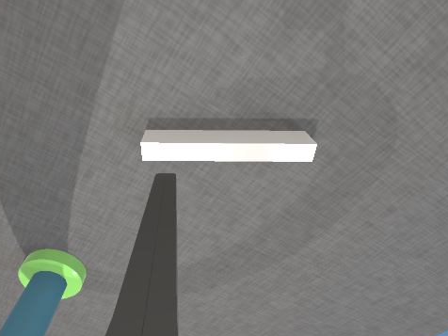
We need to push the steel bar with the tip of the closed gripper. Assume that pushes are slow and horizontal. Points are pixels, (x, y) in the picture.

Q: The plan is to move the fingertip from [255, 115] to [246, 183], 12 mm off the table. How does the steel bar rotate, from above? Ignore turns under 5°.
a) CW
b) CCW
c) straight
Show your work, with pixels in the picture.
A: In the picture, it goes mostly down.
The center of mass is at [225, 145].
The push's line passes right of the center of mass.
Pushing down, right of the center of mass, turns it clockwise.
Answer: a
